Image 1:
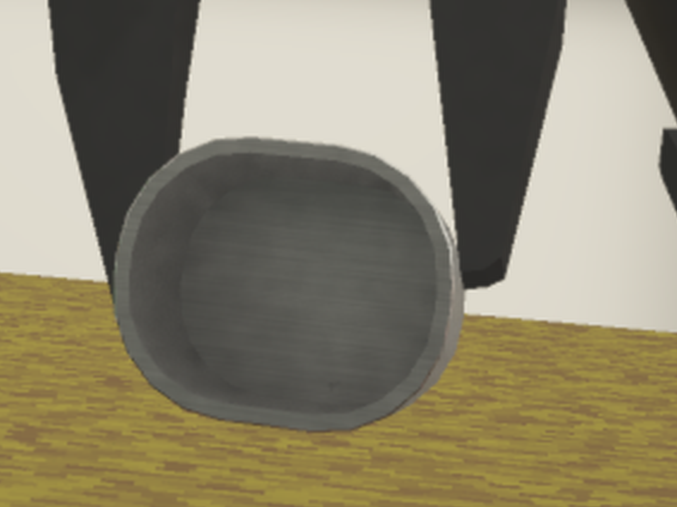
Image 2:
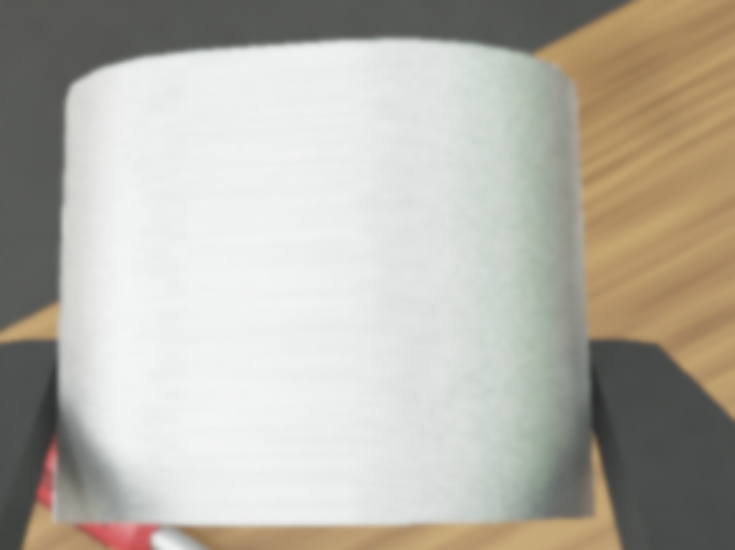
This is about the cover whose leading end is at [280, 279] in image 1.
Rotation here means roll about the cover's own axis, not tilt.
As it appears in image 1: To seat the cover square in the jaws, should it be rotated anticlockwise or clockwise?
anticlockwise

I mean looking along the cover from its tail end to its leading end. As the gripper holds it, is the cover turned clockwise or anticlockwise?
anticlockwise
